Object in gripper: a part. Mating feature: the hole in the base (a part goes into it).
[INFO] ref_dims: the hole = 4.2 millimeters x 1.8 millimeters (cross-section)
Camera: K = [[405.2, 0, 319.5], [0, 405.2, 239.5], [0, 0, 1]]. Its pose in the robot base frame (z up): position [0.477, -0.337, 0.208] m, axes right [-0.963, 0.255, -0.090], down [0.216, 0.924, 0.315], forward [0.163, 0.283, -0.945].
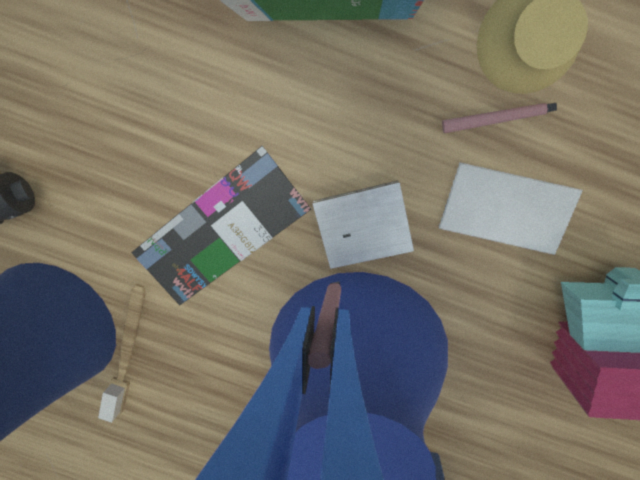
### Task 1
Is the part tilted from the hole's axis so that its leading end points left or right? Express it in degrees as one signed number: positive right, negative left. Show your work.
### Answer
Leading end at (335, 283)
50 mm back along its center line: (319, 358)
If it were straight, that would be at (325, 361)
The difference has a component of 6.3 px left
At about 3.73 px/mm, that's 6.3 / 3.73 = 1.7 mm
Its rear end leans asin(1.7 / 50) = 2° that way, so its leading end points right
So: 2
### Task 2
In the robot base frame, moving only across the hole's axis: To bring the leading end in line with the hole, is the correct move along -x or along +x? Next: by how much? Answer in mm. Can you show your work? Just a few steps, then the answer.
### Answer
Move right ≈ 2.7 mm, along [-0.94, 0.34, 0.00]
Move farther from the camera ≈ -1.2 mm, along [0.34, 0.94, 0.00]
x: 2.7 × -0.94 + -1.2 × 0.34 = -2.9 mm
So: -x, 2.9 mm
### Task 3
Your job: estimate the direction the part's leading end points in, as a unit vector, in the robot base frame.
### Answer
[-0.03, 0.02, -1.00]
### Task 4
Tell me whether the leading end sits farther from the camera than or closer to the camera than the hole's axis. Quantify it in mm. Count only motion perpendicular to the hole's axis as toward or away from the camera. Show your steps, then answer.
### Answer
Leading end at (335, 283), hole at (346, 235)
Gap along the axis ≈ 57.9 mm
Pushed straight in, it lands at (341, 237)
Its miss has a component of 2.2 px farther from the camera
Scale that way ≈ 1.83 px/mm
Offset = 2.2 / 1.83 = 1.2 mm
So: Farther, 1.2 mm
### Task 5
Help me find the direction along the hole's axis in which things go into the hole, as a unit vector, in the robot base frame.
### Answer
[0.00, 0.00, -1.00]
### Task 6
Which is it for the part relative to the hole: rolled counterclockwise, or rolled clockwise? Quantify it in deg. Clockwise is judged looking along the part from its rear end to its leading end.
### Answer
Can't tell exactly from this view: somewhere between 4° clockwise and 30° counterclockwise. A closer look or another angle would help.
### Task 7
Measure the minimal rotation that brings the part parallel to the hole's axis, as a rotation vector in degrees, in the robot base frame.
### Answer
[-1, -2, 0]
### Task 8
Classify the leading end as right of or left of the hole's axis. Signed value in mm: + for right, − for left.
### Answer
-2.7
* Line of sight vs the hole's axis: 18°
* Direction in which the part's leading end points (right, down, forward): [0.12, -0.30, 0.95]
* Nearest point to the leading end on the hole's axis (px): (342, 281)
